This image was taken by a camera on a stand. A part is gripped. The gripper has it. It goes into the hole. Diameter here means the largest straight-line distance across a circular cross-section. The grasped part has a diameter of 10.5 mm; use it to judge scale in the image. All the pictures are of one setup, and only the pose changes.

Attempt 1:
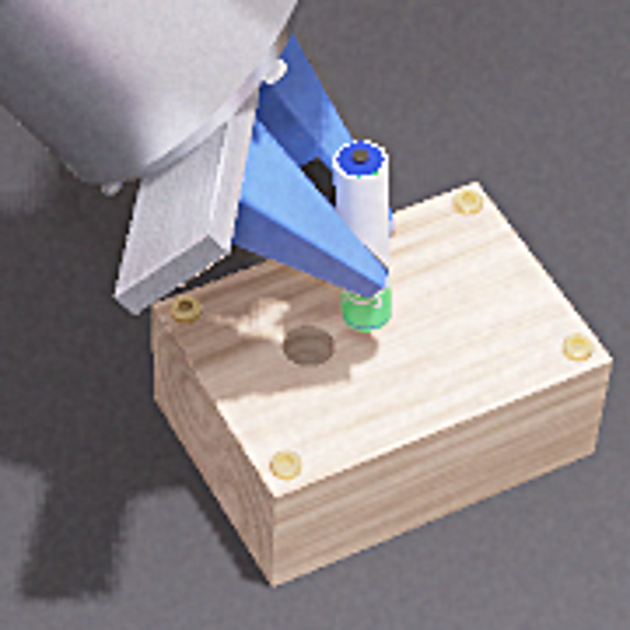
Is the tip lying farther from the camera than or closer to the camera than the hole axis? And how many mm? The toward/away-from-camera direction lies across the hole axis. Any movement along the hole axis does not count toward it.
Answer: closer, 1 mm

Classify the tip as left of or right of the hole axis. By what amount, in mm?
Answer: right, 12 mm

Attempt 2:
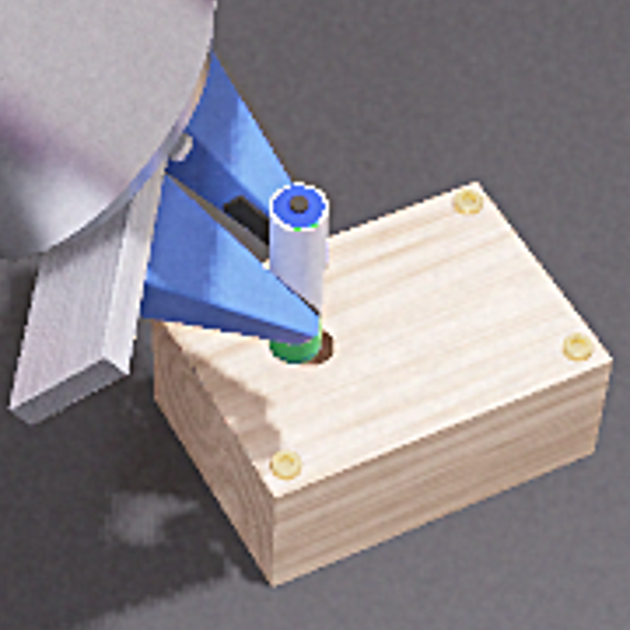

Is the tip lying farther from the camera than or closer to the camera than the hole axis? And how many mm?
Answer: closer, 28 mm

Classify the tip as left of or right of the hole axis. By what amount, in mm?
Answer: left, 3 mm

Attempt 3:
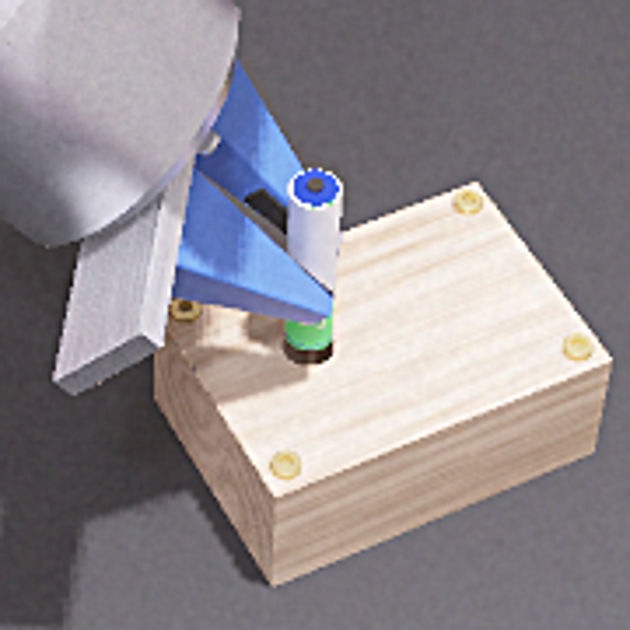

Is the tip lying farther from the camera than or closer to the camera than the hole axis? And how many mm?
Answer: 0 mm

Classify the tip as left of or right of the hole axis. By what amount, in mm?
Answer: 0 mm

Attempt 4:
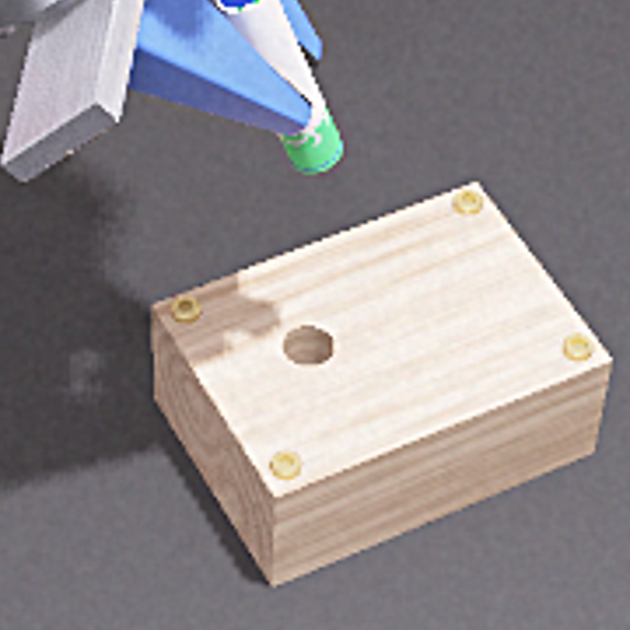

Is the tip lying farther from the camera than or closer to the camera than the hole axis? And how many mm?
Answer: farther, 2 mm

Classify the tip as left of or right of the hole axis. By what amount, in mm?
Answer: 0 mm
